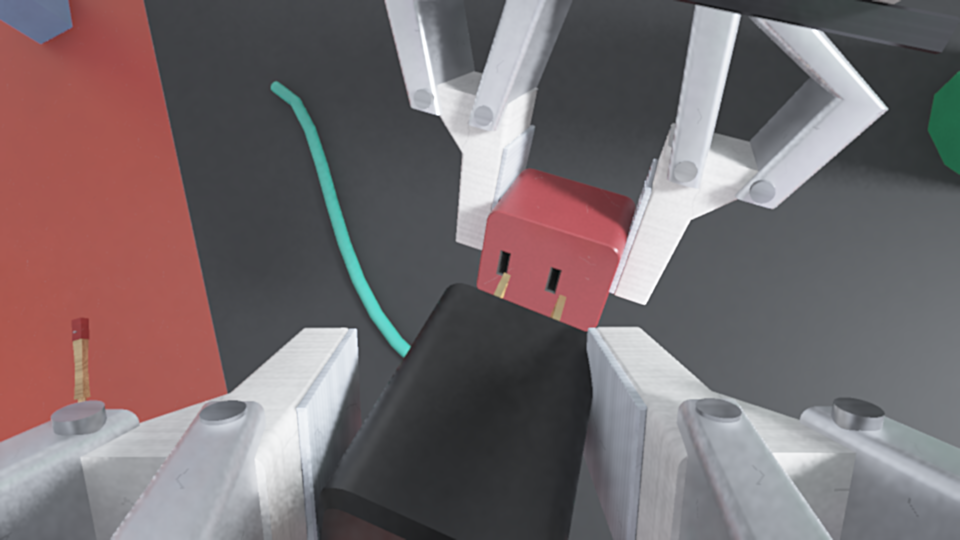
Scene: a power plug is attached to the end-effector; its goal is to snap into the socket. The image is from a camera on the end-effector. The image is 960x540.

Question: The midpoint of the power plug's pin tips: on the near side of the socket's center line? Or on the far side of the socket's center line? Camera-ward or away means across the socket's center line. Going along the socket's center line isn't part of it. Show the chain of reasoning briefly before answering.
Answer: Tip at [531, 294], socket at [527, 272]
Gap along the axis ≈ 12.3 mm
Pushed straight in, it lands at [546, 264]
Its miss has a component of 15.2 px to the near side
Scale that way ≈ 3.32 px/mm
Offset = 15.2 / 3.32 = 4.6 mm
So: near side

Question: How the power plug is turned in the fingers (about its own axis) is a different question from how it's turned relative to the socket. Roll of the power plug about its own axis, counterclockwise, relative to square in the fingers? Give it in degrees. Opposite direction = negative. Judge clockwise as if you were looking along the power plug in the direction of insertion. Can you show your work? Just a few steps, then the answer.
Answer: Across its tip, its midline runs from [500, 282] to [561, 306]
Square in the fingers, that would run from [499, 288] to [563, 300]
So it's rolled about 14° clockwise
So: -14

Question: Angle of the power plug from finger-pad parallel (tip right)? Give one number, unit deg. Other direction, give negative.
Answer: 18

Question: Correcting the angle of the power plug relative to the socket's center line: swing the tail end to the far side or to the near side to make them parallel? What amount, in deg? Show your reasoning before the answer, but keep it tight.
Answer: Tip at [531, 294]
50 mm back along its center line: [454, 494]
If it were straight, that would be at [431, 493]
The difference has a component of 8.9 px to the near side
At about 3.42 px/mm, that's 8.9 / 3.42 = 2.6 mm
Its tail end leans asin(2.6 / 50) = 3° that way, so its tip points to the far side
So: far side, 3 deg

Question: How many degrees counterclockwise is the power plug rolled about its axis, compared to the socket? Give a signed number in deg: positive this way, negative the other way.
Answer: -6

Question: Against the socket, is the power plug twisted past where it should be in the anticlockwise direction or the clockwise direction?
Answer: clockwise

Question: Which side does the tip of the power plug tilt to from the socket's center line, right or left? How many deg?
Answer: left, 3 deg

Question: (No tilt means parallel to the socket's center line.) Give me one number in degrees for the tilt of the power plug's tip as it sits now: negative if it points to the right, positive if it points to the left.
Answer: +3°
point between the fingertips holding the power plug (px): [472, 391]
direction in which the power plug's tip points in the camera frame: [0.30, -0.53, 0.79]
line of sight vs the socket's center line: 38 deg
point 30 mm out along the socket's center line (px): [483, 354]
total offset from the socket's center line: 5.5 mm
